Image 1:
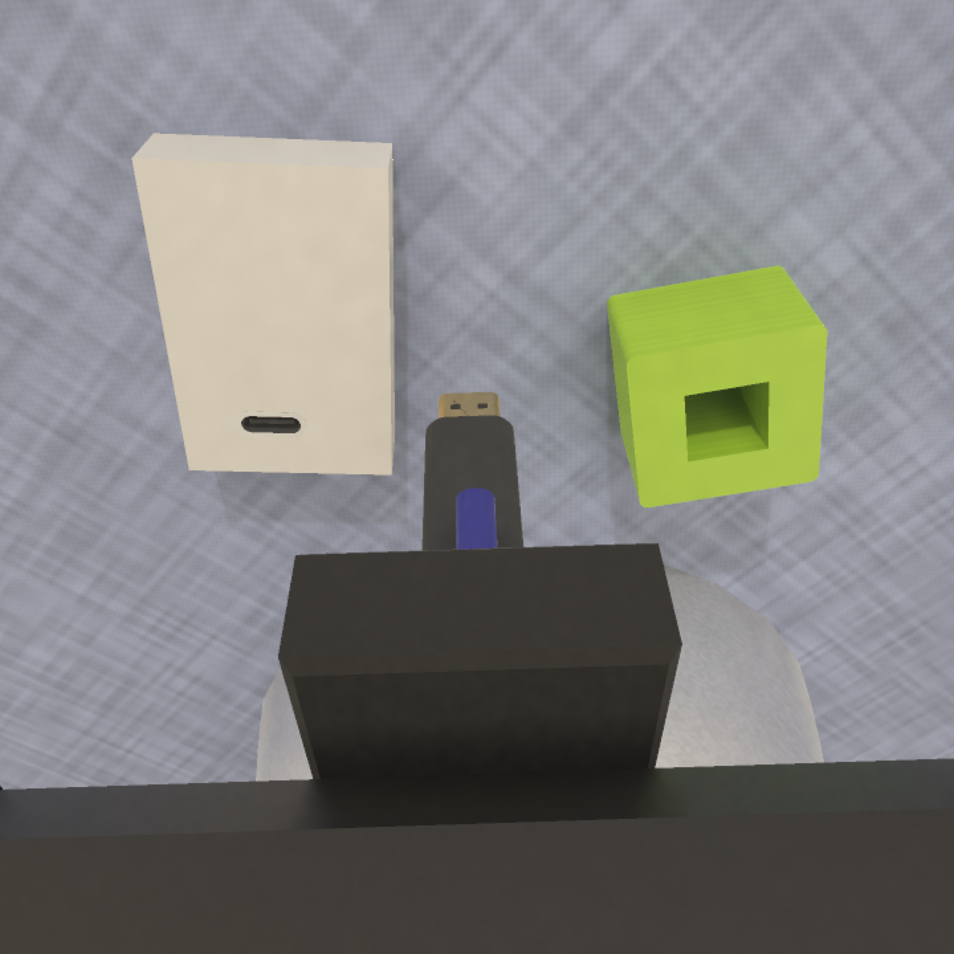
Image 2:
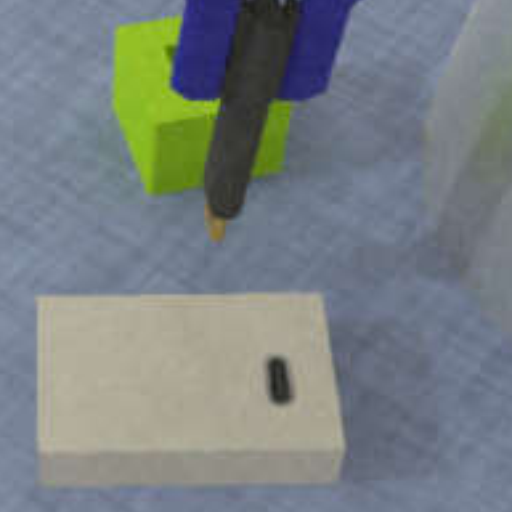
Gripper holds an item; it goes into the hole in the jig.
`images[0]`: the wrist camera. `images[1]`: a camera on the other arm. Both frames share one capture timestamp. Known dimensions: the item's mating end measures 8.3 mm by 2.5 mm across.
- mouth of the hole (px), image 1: [271, 424]
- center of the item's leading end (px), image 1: [468, 398]
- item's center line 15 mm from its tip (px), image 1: [470, 471]
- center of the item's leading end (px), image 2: [213, 224]
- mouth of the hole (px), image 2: [279, 379]
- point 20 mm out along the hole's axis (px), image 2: [295, 300]
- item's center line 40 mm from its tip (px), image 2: [260, 40]
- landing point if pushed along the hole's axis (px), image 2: [211, 243]
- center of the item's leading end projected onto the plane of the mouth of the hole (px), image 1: [468, 380]
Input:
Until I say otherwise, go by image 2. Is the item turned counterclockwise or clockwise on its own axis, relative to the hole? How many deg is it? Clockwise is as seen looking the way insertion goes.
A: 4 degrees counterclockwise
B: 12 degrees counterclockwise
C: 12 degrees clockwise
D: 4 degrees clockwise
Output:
A
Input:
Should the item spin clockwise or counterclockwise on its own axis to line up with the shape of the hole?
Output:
clockwise
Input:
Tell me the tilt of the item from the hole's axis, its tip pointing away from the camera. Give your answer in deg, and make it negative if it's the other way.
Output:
-1
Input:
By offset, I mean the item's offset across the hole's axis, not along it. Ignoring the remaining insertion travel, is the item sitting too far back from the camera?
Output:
Yes.
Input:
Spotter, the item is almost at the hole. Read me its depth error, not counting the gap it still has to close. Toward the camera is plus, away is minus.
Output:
-26.2 mm
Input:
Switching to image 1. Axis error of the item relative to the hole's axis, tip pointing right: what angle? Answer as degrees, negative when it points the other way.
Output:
-1
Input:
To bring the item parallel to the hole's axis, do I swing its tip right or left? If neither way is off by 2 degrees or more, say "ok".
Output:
ok
